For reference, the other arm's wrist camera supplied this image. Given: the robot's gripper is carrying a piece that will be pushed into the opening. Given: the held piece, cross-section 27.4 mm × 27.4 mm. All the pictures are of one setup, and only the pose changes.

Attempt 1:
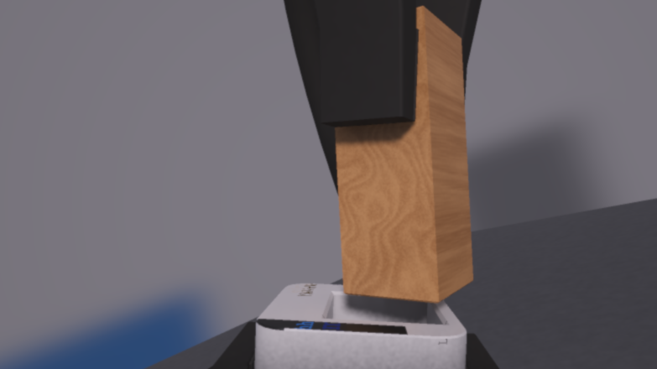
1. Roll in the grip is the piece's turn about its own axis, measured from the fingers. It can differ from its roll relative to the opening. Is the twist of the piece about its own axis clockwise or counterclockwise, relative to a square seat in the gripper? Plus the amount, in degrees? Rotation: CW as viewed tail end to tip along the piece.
0°
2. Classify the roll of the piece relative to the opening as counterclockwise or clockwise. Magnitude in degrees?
clockwise, 31°
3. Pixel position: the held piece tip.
x=410, y=288
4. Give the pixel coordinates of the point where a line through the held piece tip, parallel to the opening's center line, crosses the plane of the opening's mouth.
x=409, y=306
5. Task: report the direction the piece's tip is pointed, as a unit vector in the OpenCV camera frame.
[0.05, 1.00, 0.01]

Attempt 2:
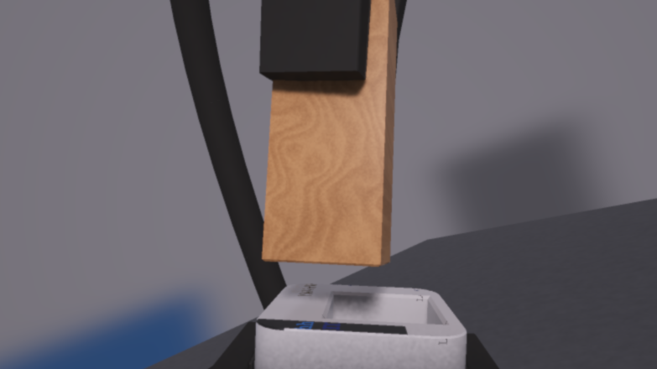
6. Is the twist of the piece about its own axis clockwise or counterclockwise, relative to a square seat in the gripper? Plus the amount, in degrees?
counterclockwise, 5°
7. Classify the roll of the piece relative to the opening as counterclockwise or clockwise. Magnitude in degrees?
clockwise, 8°
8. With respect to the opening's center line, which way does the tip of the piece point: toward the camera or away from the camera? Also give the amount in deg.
toward, 7°
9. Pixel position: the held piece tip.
x=332, y=262
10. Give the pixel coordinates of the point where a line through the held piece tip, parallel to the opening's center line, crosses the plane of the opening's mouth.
x=330, y=314
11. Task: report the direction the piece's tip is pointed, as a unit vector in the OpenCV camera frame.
[-0.04, 0.99, -0.10]

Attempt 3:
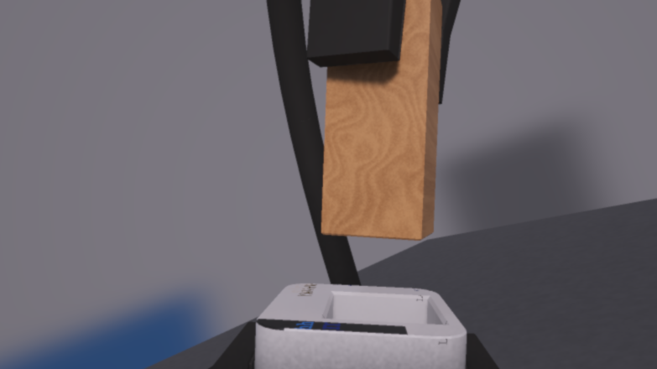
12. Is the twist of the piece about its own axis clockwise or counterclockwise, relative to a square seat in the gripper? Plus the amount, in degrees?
counterclockwise, 10°
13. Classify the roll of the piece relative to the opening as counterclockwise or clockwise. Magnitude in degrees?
clockwise, 15°
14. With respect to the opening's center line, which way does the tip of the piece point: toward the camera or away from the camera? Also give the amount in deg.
0°
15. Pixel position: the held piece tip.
x=381, y=234
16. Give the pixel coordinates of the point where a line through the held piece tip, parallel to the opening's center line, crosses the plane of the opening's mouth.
x=378, y=300
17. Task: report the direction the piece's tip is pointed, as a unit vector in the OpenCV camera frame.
[-0.04, 1.00, 0.01]

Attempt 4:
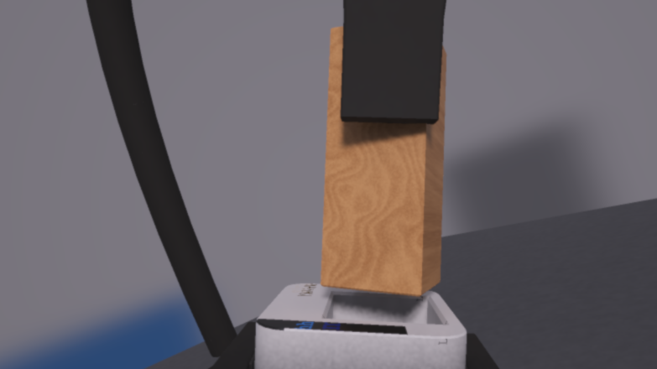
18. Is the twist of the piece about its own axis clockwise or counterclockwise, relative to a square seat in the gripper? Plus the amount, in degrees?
clockwise, 19°
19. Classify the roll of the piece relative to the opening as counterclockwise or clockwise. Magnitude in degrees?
clockwise, 19°
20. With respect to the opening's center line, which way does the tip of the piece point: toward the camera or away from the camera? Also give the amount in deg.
toward, 3°
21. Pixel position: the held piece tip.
x=383, y=284
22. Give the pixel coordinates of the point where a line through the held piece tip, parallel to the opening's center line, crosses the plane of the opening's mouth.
x=383, y=303
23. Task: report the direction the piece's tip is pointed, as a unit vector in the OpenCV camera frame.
[-0.04, 1.00, -0.04]

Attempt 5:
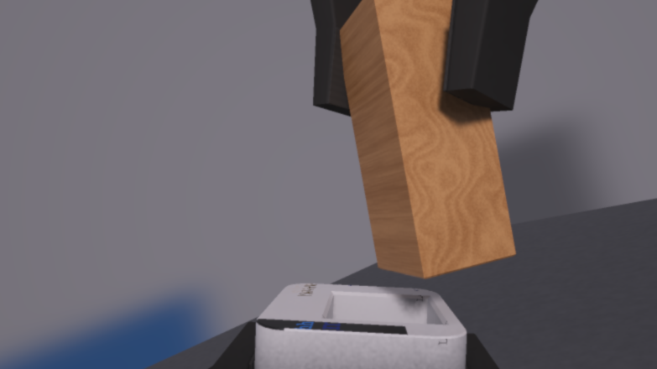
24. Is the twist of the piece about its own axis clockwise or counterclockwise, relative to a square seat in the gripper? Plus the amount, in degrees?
clockwise, 27°
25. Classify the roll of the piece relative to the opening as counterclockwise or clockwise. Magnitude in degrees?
counterclockwise, 22°
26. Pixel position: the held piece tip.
x=442, y=263
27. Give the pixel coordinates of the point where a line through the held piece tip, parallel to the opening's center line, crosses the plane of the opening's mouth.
x=440, y=308
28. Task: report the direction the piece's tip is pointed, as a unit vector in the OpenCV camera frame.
[0.18, 0.98, 0.00]

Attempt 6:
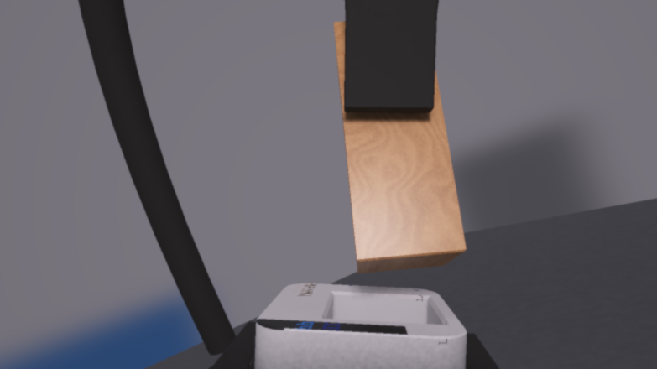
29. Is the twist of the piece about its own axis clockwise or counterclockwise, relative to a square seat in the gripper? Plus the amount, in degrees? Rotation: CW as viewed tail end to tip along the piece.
counterclockwise, 1°
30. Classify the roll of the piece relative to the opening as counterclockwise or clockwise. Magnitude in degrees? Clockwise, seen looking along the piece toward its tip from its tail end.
counterclockwise, 1°
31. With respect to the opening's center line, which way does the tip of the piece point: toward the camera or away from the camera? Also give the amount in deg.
toward, 16°
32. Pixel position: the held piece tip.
x=406, y=263
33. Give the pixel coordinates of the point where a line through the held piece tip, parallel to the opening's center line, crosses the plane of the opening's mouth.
x=404, y=307
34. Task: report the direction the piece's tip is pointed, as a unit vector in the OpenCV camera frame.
[0.09, 0.96, -0.27]

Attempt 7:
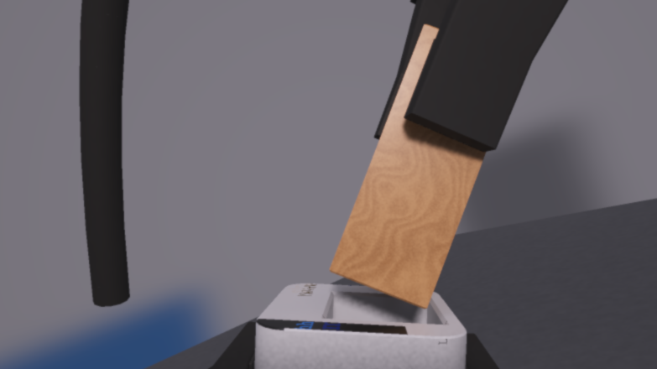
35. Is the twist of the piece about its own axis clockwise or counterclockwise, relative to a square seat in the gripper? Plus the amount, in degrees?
clockwise, 10°
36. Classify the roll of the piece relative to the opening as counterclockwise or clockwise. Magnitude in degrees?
0°
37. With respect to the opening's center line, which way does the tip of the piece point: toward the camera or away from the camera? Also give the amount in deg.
toward, 4°
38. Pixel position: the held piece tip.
x=375, y=283
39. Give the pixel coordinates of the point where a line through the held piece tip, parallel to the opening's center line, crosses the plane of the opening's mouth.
x=374, y=301
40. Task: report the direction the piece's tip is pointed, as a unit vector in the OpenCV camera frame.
[-0.36, 0.93, -0.03]

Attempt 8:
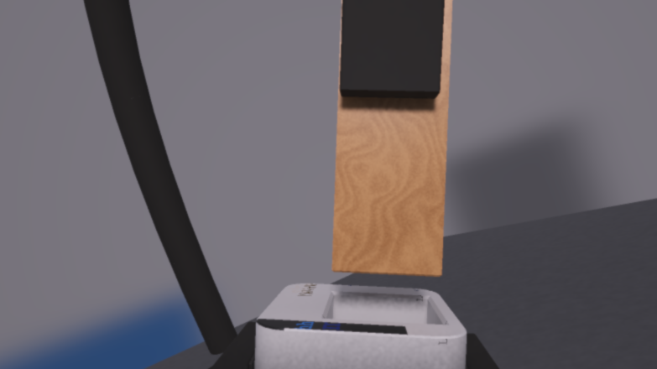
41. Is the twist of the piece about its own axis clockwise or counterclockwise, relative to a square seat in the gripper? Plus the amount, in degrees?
0°
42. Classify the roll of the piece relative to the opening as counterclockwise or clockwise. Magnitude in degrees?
0°
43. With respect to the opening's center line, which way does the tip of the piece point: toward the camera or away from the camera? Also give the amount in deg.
0°
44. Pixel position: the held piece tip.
x=383, y=266
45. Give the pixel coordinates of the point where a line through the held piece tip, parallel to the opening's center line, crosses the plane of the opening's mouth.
x=382, y=305
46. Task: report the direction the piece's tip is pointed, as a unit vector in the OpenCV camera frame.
[-0.04, 1.00, 0.01]
